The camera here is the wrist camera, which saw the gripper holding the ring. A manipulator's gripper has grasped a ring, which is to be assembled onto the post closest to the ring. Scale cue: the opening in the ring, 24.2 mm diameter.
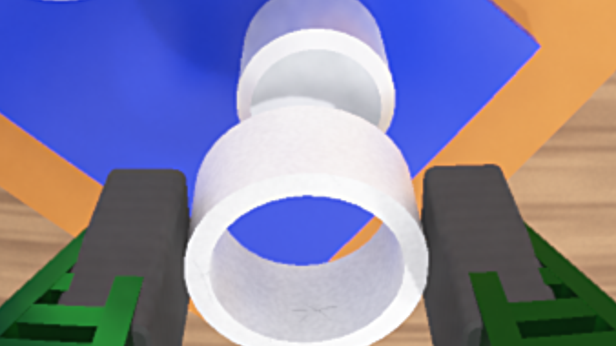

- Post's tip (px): [316, 109]
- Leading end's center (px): [303, 199]
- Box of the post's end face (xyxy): [250, 49, 381, 166]
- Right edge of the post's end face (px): [381, 107]
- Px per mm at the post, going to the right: 7.5
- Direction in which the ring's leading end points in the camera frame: [-0.02, -0.41, 0.91]
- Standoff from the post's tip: 2.1 mm
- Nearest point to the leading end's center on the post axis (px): [316, 116]
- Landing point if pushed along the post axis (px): [303, 191]
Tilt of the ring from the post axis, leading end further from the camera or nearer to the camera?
Nearer
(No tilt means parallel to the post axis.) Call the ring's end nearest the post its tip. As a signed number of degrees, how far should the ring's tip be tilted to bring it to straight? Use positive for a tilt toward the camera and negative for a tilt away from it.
-3°
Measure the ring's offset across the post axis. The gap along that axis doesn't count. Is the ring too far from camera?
Yes
